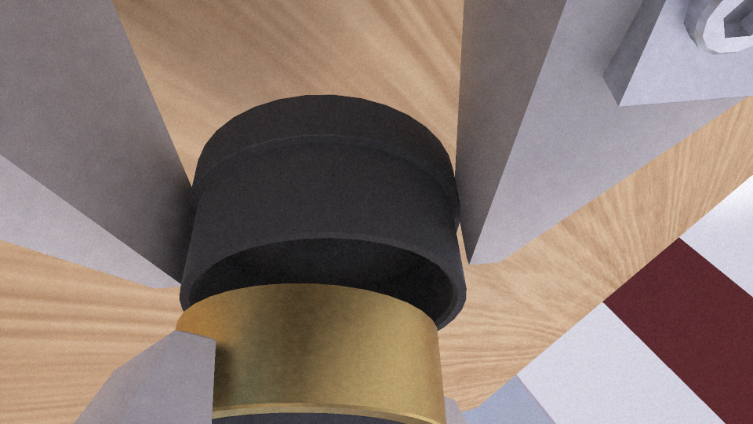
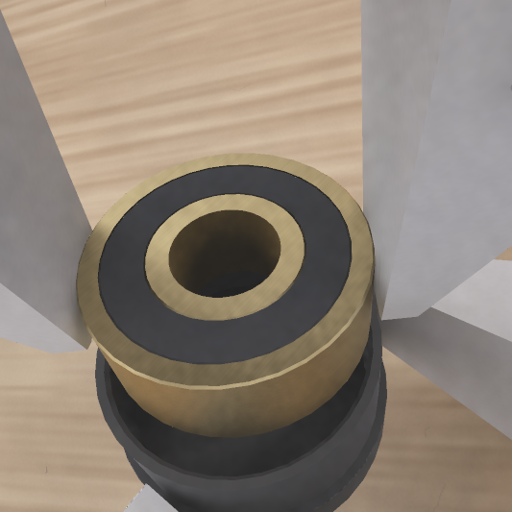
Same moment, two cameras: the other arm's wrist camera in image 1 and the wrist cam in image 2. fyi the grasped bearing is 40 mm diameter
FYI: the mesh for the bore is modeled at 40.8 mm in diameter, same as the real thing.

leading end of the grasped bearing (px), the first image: x=310, y=341
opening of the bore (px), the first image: x=327, y=309
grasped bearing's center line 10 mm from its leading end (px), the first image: x=306, y=408
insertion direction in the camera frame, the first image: [-0.05, -0.81, 0.59]
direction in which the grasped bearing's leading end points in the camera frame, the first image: [-0.02, -0.81, 0.58]
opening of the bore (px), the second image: x=237, y=341
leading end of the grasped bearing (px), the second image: x=239, y=310
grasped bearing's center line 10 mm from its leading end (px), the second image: x=229, y=270
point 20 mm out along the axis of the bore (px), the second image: x=213, y=266
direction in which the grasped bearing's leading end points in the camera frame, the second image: [0.07, 0.63, 0.77]
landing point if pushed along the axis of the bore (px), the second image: x=243, y=325
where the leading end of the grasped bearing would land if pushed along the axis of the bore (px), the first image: x=311, y=313

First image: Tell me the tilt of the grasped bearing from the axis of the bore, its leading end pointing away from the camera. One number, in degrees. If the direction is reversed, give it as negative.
-1

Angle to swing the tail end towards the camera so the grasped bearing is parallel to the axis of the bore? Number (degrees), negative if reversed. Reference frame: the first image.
1

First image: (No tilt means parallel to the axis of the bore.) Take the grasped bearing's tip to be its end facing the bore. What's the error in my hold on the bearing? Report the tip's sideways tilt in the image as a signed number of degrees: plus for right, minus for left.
2°

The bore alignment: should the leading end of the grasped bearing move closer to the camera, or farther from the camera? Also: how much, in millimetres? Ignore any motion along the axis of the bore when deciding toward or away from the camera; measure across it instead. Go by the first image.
closer, 1.4 mm

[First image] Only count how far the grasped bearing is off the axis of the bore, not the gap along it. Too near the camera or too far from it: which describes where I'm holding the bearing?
Too far from it.

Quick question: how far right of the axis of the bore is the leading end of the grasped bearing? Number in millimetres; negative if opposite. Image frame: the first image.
-2.5

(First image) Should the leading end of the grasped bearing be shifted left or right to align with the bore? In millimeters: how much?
right, 2.5 mm

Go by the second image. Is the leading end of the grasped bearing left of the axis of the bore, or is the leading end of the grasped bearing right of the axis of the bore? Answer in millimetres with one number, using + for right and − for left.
1.6

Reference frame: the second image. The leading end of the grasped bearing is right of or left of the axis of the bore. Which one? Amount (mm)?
right, 1.6 mm
